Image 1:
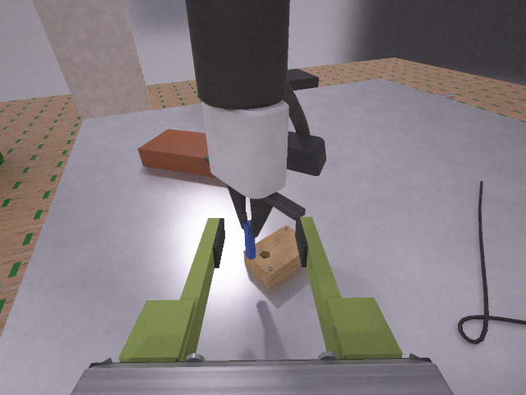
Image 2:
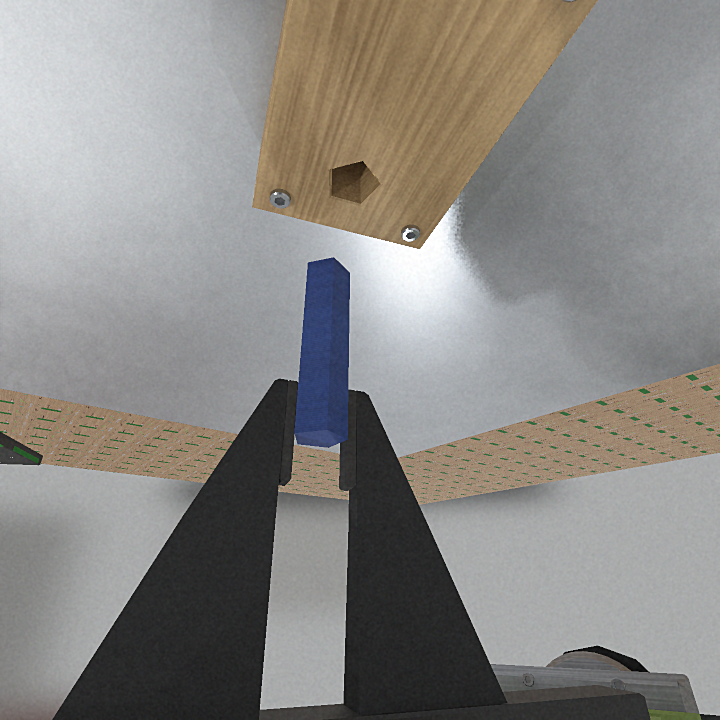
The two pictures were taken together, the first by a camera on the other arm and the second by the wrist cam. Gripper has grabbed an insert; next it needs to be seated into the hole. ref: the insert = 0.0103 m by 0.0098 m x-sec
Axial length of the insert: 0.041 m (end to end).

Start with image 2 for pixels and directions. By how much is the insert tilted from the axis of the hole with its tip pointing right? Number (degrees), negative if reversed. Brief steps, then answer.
Tip at (327, 272)
30 mm back along its center line: (321, 385)
If it were straight, that would be at (323, 388)
The difference has a component of 1.8 px left
At about 4.89 px/mm, that's 1.8 / 4.89 = 0.4 mm
Its rear end leans asin(0.4 / 30) = 1° that way, so its tip points right
So: +1
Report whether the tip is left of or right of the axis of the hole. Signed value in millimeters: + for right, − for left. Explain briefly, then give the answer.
Tip at (327, 272), hole at (353, 184)
Gap along the axis ≈ 10.4 mm
Pushed straight in, it lands at (328, 238)
Its miss has a component of 24.1 px left
Scale that way ≈ 4.32 px/mm
Offset = 24.1 / 4.32 = 5.6 mm
So: -5.6
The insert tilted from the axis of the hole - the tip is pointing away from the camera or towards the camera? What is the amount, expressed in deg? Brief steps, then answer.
Tip at (327, 272)
30 mm back along its center line: (321, 385)
If it were straight, that would be at (323, 388)
The difference has a component of 2.6 px towards the camera
At about 1.94 px/mm, that's 2.6 / 1.94 = 1.3 mm
Its rear end leans asin(1.3 / 30) = 2° that way, so its tip points away from the camera
So: Away, 2 degrees
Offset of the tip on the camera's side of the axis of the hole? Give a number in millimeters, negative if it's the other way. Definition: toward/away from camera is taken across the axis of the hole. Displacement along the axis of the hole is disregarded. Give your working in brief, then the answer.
Image 2: tip at (327, 272), hole at (353, 184)
Image 1: tip at (251, 255), hole at (265, 254)
Let g be the gap along the axis, d the offset away from image 2's camera, and s the offset to the right in image 2
s ≈ -5.6 mm
In image 2 it looks 19.3 mm out along the axis: 0.65 g + 0.76 d + 0.03 s = 19.3
In image 1 it looks -1.0 mm out along the axis: 0.68 g - 0.61 d - 0.41 s = -1.0
Solving: g = 10.3 mm, d = 16.8 mm
So: -16.8
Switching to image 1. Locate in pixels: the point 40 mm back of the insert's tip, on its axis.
(249, 224)
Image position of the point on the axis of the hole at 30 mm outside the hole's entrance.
(264, 233)
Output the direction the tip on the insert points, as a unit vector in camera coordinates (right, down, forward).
[0.01, 0.84, 0.55]
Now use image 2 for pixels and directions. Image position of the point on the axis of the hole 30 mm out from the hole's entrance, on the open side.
(353, 300)
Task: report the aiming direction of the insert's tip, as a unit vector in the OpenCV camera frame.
[0.00, -0.87, 0.49]
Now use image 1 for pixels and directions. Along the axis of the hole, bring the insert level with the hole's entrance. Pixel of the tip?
(251, 263)
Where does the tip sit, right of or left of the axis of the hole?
Left
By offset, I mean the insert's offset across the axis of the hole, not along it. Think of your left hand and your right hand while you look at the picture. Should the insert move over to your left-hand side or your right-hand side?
It should move over to the right-hand side.
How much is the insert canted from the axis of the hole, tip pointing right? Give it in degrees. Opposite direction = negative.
-1
